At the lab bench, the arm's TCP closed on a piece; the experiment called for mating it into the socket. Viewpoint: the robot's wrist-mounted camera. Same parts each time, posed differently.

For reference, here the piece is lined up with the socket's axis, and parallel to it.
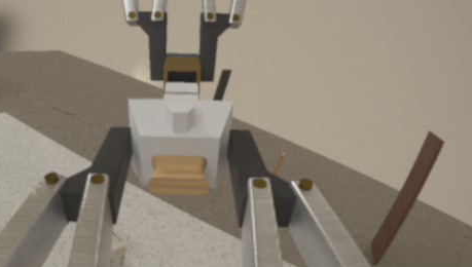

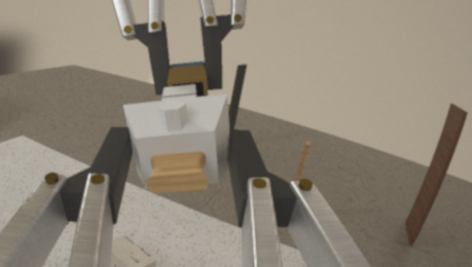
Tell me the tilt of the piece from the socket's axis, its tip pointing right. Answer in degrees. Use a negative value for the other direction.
0
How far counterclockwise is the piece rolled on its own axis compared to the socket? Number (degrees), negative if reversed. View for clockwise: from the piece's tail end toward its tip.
0
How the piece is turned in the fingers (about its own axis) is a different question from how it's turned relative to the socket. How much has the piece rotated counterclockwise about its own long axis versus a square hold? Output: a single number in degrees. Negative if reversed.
8

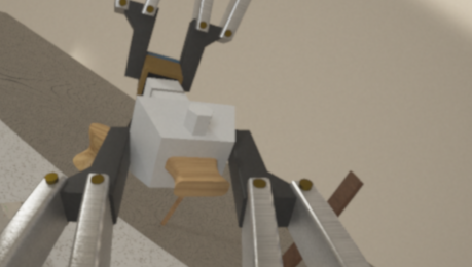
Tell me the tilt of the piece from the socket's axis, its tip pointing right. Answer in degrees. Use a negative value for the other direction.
-11
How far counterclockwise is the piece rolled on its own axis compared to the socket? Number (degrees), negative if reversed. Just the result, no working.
4
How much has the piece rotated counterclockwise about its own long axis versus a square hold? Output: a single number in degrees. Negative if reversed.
-13

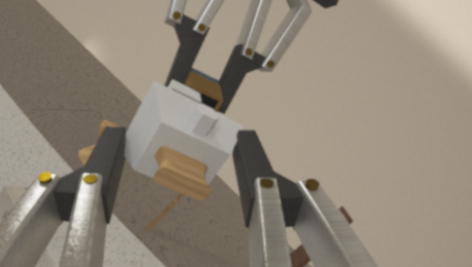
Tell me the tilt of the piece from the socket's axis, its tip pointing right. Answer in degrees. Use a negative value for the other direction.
-2
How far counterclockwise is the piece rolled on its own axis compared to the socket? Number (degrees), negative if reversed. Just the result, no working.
-2
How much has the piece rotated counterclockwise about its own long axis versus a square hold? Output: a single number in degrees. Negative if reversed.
-28

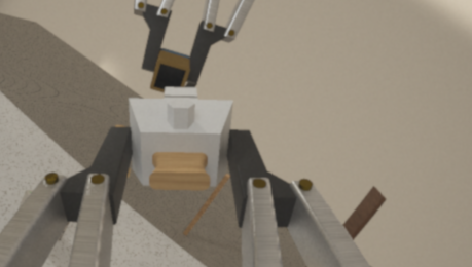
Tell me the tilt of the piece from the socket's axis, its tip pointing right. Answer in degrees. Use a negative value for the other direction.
0
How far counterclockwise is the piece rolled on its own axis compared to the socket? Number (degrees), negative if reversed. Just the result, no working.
16
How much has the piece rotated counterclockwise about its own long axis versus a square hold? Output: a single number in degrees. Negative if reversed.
0

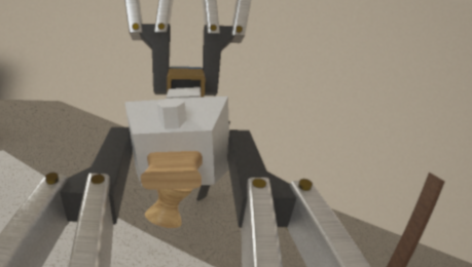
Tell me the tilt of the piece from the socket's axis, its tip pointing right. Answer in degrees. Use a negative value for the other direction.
4
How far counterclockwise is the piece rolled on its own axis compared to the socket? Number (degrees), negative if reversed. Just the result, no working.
6
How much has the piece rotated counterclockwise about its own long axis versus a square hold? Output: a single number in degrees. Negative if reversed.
6

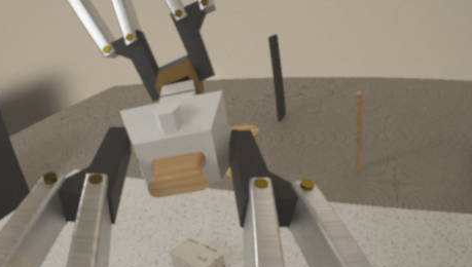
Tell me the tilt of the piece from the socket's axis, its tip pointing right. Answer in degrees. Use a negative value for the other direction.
1
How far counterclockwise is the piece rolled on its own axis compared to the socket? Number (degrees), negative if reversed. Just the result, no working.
-13
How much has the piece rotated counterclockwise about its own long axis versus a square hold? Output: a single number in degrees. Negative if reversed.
14
